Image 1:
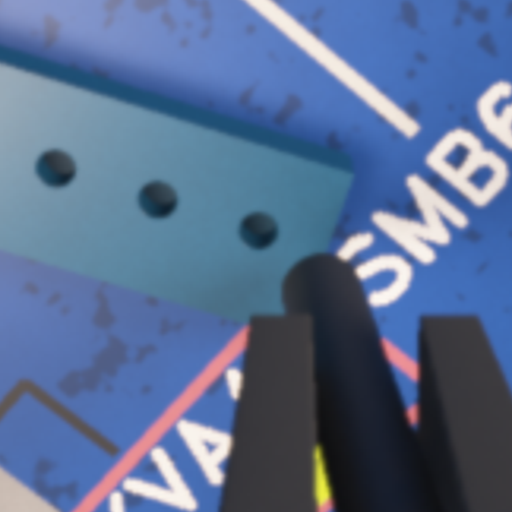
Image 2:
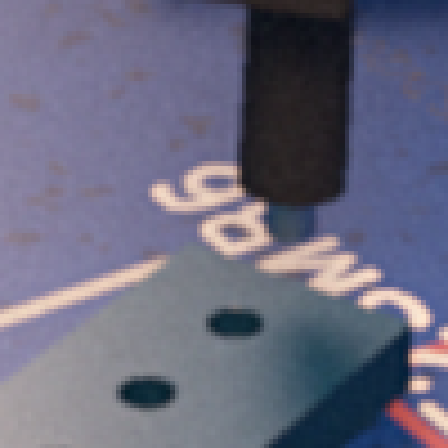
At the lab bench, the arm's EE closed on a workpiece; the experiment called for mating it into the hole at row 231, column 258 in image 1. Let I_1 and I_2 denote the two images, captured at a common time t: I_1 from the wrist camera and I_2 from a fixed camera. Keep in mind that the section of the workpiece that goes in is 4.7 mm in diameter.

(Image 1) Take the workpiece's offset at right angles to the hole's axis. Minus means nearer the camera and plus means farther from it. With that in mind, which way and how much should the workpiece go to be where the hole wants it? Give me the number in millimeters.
-3 mm
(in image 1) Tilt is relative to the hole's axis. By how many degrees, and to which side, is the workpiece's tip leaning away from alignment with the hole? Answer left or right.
6 degrees, left
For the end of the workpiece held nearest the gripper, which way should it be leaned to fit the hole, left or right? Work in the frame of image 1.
left
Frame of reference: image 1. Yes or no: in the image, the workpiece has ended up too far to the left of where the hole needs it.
No
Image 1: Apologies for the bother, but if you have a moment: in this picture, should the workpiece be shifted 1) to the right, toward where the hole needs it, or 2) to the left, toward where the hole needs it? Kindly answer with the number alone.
2
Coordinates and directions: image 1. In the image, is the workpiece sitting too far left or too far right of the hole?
Right
